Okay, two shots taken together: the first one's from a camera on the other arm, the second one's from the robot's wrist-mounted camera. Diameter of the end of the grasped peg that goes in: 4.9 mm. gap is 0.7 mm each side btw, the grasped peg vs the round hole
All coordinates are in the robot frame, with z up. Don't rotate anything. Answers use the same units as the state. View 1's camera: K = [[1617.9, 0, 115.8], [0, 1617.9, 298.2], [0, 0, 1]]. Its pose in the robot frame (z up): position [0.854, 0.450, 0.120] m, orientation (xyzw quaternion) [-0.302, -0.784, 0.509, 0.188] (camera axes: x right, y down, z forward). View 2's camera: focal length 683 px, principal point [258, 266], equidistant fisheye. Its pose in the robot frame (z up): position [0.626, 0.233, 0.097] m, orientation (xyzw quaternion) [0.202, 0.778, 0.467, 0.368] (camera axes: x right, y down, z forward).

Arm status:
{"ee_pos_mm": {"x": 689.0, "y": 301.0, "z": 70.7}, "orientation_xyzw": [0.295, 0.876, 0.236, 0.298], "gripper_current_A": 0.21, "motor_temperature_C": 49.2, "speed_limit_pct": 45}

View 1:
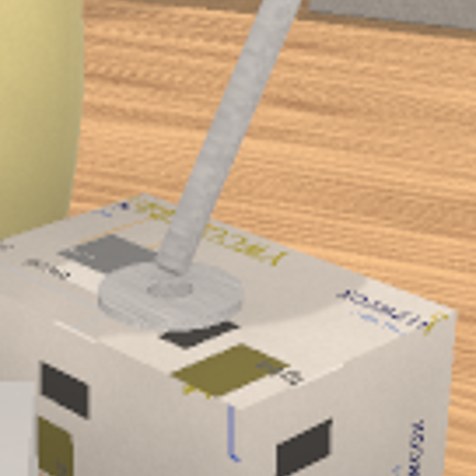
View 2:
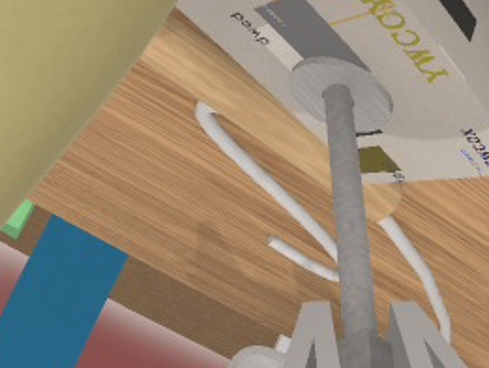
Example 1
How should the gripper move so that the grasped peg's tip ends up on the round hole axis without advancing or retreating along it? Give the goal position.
{"x": 691.7, "y": 304.2, "z": 70.7}

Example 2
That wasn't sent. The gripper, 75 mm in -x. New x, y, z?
{"x": 614.0, "y": 301.0, "z": 70.7}
